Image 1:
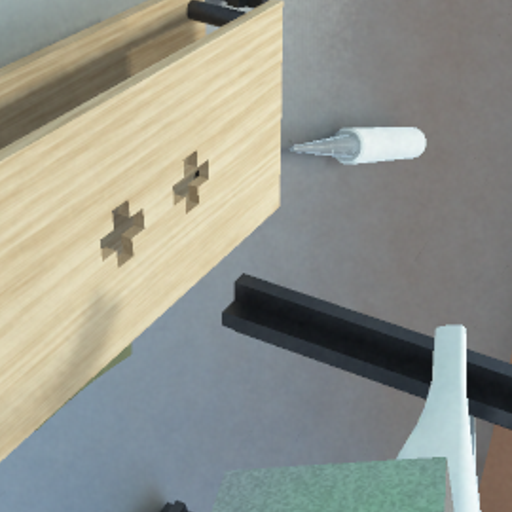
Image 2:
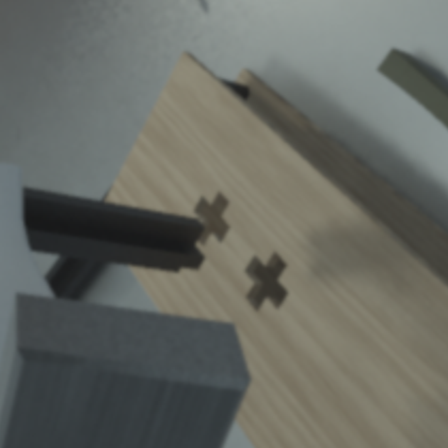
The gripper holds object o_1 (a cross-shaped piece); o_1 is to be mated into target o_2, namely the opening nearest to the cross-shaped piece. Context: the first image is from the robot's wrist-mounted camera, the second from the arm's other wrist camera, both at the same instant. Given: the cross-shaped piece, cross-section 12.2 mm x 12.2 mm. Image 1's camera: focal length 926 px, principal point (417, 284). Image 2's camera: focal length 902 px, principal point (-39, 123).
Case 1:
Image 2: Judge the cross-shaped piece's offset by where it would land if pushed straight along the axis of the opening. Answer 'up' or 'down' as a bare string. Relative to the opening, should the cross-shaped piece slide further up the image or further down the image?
down

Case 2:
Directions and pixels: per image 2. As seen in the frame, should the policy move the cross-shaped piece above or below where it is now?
Below

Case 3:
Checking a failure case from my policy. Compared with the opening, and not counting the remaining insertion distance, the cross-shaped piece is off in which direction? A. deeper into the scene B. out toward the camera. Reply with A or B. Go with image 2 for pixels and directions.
B
